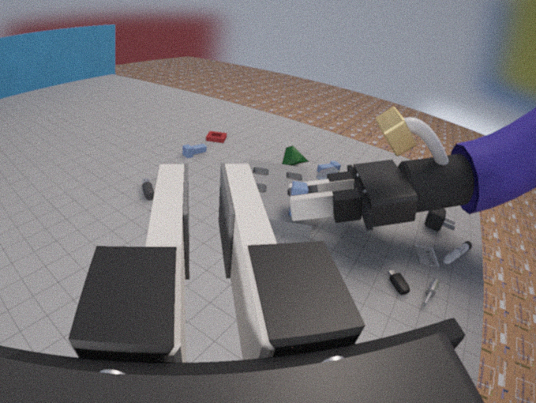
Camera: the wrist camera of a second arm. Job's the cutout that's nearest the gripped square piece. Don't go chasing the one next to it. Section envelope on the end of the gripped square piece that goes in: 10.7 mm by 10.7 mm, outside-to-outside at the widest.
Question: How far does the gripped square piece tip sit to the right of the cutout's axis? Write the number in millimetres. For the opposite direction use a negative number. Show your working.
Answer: Tip at [294, 213], cutout at [294, 213]
Gap along the axis ≈ 0.1 mm
Pushed straight in, it lands at [294, 214]
Its miss has a component of 0.5 px left
Scale that way ≈ 0.96 px/mm
Offset = 0.5 / 0.96 = 0.5 mm
So: -0.5
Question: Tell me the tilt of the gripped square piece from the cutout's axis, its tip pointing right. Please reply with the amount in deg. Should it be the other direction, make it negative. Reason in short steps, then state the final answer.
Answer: Tip at [294, 213]
30 mm back along its center line: [299, 188]
If it were straight, that would be at [299, 188]
The difference has a component of 0.0 px left
At about 1.0 px/mm, that's 0.0 / 1.0 = 0.0 mm
Its tail end leans asin(0.0 / 30) = 0° that way
So: 0
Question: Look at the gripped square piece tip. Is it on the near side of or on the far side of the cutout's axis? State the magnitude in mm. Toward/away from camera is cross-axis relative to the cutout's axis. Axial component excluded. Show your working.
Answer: Tip at [294, 213], cutout at [294, 213]
Gap along the axis ≈ 0.1 mm
Pushed straight in, it lands at [294, 214]
Its miss has a component of 0.4 px to the near side
Scale that way ≈ 0.52 px/mm
Offset = 0.4 / 0.52 = 0.8 mm
So: Near side, 0.8 mm
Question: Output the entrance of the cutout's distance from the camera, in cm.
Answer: 33.7 cm
